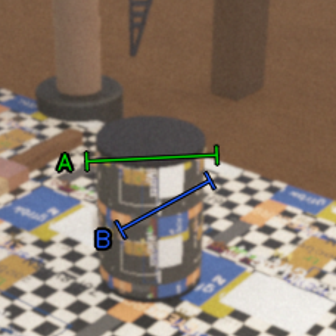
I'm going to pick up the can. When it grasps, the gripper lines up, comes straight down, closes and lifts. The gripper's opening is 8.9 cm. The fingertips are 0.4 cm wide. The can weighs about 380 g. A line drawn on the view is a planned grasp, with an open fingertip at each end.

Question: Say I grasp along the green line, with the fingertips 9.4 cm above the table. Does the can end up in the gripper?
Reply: Yes
